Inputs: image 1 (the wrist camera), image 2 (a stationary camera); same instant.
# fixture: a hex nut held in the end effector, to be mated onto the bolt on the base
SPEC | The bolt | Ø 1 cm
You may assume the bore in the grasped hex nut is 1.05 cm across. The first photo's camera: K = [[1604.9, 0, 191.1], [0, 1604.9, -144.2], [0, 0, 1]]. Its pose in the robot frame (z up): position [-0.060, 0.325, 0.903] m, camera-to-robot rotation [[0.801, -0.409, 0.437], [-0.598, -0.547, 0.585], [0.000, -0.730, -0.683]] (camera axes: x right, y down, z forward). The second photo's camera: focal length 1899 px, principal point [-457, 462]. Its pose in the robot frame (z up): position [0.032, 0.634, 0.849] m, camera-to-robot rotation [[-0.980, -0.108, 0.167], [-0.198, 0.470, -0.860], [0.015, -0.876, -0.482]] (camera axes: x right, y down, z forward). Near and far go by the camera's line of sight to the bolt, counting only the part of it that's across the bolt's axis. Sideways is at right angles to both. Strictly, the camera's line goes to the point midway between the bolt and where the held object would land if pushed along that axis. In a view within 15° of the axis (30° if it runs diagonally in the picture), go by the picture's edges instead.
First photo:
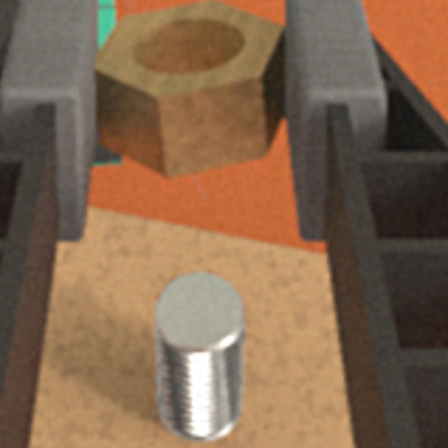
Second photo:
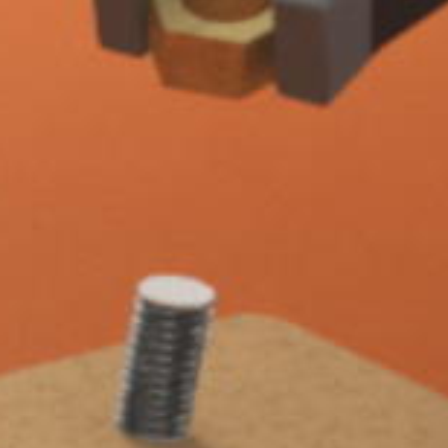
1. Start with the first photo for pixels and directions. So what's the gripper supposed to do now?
Tilt the hex nut's tail end 5° right and 21° to the near side, pivoting on its leading end. Move the hex nut 1 mm to the near side. Then push it straight on.
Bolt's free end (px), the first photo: [200, 309]
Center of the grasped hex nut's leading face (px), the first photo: [195, 125]
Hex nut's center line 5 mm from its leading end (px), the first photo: [190, 78]
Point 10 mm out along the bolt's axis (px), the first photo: [200, 256]
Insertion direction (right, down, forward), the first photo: [0.00, 0.73, 0.68]
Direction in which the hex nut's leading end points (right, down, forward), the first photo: [0.09, 0.92, 0.37]
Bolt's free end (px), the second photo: [176, 290]
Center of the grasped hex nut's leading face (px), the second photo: [222, 56]
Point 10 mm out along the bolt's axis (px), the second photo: [190, 216]
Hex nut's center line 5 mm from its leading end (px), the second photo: [225, 21]
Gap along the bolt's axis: 31 mm
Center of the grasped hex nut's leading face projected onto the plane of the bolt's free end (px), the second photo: [177, 292]
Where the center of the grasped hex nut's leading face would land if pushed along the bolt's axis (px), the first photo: [195, 304]
